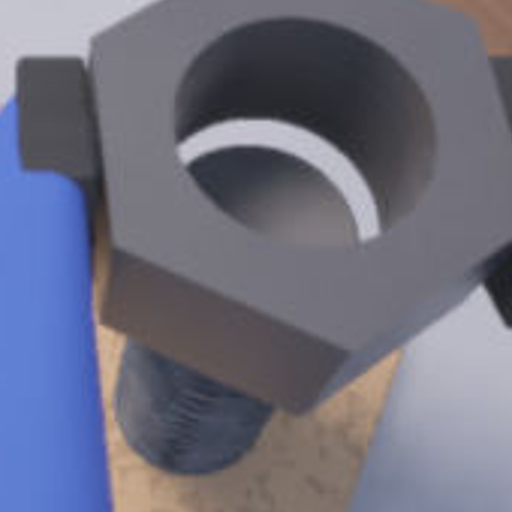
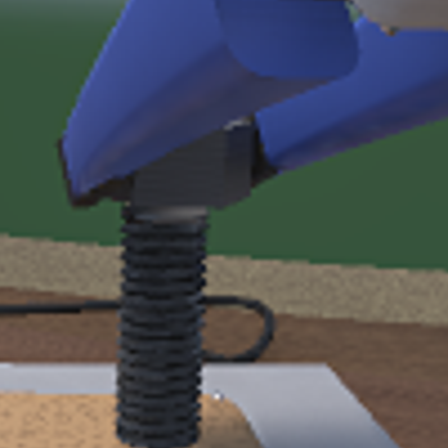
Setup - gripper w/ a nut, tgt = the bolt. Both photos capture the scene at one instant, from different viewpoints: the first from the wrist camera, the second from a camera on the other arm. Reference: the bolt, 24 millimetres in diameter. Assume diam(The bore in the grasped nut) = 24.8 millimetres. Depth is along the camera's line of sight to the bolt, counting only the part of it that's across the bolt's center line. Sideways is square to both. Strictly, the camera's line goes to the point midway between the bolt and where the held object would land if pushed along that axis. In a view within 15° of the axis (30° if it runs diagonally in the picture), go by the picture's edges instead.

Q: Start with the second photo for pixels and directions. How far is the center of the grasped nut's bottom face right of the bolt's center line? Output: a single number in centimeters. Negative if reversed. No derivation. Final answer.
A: +0.02
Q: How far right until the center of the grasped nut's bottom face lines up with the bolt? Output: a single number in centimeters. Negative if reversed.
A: -0.02
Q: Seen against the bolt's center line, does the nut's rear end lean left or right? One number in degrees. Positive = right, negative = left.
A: +1
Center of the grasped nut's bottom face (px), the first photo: (263, 218)
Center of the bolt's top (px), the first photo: (257, 230)
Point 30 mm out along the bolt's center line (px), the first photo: (316, 88)
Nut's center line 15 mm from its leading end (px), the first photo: (292, 152)
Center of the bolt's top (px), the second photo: (165, 209)
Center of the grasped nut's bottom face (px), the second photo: (167, 194)
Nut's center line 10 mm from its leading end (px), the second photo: (169, 156)
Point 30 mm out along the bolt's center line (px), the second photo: (171, 95)
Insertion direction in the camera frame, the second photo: [-0.05, 1.00, 0.03]
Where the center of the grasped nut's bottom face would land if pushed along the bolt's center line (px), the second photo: (166, 209)
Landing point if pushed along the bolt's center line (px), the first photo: (257, 233)
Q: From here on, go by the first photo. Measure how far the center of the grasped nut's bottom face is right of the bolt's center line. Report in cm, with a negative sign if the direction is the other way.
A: +0.01
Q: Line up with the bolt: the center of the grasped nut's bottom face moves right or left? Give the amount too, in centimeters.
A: 0.01 cm left
